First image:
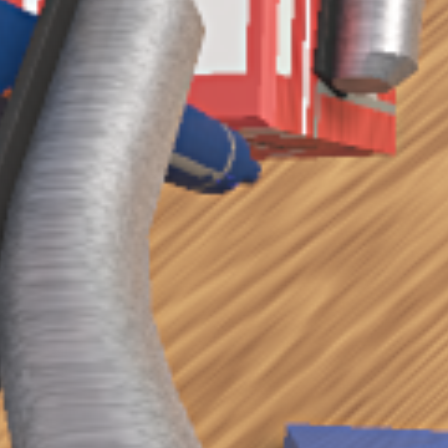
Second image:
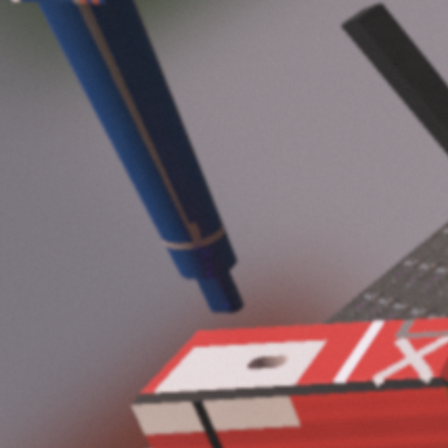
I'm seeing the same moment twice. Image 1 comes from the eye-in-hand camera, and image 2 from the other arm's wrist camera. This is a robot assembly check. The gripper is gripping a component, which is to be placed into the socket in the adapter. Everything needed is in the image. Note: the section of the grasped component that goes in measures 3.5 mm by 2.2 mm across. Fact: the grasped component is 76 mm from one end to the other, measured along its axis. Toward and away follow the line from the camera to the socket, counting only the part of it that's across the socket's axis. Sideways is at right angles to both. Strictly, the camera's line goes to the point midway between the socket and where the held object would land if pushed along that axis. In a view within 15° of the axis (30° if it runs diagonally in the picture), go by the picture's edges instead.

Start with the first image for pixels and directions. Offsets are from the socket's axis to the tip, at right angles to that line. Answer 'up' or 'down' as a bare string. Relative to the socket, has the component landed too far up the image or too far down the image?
down
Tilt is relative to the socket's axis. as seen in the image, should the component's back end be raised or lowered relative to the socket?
it should be lowered.
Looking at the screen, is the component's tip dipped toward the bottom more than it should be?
Yes
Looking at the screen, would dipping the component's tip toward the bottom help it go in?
No
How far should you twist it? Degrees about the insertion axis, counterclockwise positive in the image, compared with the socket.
+6
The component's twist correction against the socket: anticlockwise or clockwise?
The twist correction is anticlockwise.
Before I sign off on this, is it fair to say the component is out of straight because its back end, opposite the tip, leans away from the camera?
Yes
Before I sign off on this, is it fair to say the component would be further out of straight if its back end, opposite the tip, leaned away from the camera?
Yes
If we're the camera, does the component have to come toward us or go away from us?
away from us
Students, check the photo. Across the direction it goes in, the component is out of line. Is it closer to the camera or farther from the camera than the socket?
Closer
